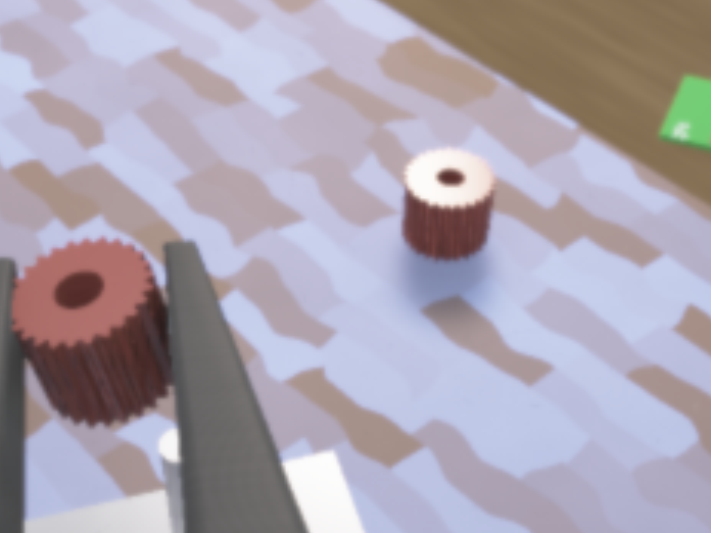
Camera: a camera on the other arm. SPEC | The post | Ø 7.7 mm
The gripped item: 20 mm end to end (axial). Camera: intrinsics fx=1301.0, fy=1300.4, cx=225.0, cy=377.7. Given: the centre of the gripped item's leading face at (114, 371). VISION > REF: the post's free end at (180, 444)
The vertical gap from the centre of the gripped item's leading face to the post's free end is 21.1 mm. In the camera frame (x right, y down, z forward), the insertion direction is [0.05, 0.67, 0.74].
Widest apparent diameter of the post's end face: 42 px
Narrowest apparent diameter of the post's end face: 33 px
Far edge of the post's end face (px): (177, 428)
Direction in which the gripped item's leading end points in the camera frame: [0.22, 0.64, 0.74]
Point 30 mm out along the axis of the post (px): (166, 330)
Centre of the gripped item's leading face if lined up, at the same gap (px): (170, 366)
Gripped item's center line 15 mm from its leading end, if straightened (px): (103, 309)
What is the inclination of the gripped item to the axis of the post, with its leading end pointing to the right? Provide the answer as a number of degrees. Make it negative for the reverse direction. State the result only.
9
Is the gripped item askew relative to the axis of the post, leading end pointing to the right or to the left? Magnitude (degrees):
9 degrees right
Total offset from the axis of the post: 9.6 mm
